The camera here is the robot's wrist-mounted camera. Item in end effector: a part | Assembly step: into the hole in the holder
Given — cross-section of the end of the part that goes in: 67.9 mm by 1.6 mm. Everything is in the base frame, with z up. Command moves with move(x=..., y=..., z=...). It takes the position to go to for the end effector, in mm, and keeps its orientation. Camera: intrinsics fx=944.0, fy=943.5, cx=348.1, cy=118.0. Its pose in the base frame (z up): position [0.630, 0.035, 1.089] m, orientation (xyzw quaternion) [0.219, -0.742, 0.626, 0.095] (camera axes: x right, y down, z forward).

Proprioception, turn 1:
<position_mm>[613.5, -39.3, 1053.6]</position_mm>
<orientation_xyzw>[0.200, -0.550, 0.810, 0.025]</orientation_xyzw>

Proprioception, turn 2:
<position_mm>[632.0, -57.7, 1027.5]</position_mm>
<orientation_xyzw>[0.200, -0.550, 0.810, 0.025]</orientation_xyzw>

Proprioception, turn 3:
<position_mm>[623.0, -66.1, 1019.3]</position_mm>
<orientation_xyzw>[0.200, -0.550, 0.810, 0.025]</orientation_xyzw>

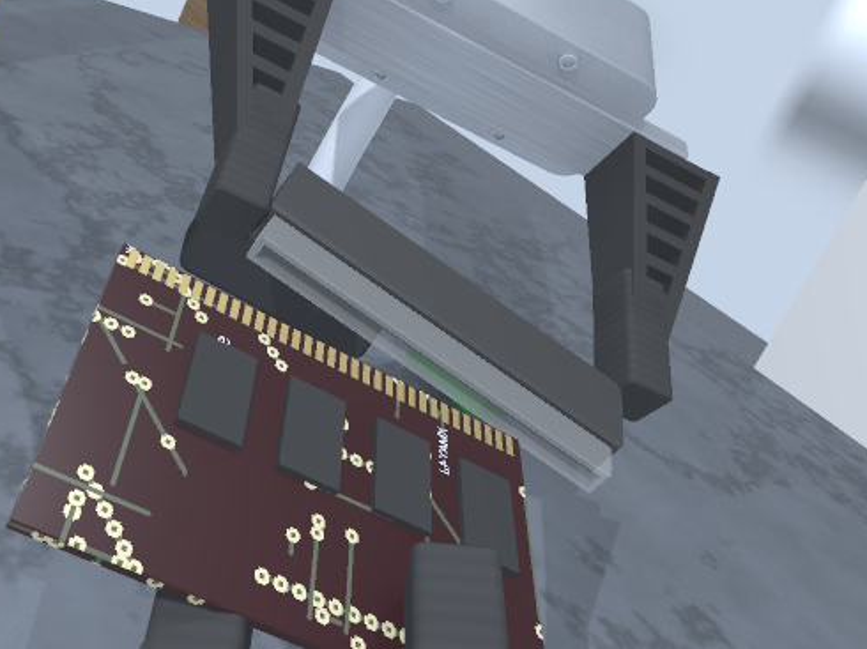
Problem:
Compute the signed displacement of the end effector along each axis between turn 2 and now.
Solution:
[-9.0, -8.4, -8.2]

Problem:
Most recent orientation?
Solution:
[0.200, -0.550, 0.810, 0.025]

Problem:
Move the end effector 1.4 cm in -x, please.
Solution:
move(x=609.0, y=-66.1, z=1019.3)
